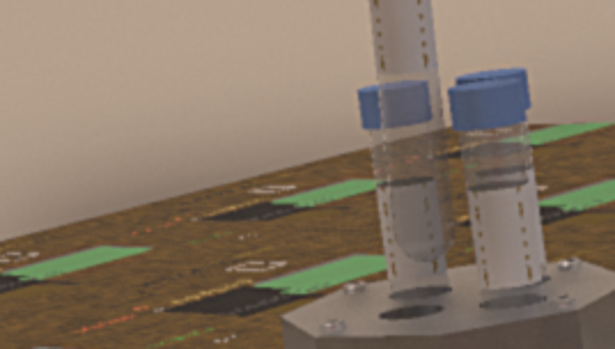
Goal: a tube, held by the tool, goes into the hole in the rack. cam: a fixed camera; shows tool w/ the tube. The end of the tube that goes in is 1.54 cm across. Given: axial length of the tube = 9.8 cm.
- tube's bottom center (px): (427, 260)
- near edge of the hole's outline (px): (411, 318)
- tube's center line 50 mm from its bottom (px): (406, 64)
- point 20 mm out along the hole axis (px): (400, 233)
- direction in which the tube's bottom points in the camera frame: [0.11, 0.99, 0.10]
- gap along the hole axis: 12 mm
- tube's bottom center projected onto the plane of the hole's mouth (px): (433, 306)

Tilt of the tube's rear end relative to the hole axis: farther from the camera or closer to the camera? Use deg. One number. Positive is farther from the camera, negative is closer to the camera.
-3

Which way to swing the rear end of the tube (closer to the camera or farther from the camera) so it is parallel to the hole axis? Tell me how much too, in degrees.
farther, 3°

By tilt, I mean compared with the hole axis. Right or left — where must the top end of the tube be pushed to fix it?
It must be pushed to the left.

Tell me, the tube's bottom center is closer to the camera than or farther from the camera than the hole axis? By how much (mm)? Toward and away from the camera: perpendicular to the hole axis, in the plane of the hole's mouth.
Can't tell exactly from this view: probably between 7 mm closer and 7 mm farther. I'd look again from closer, or from another side.
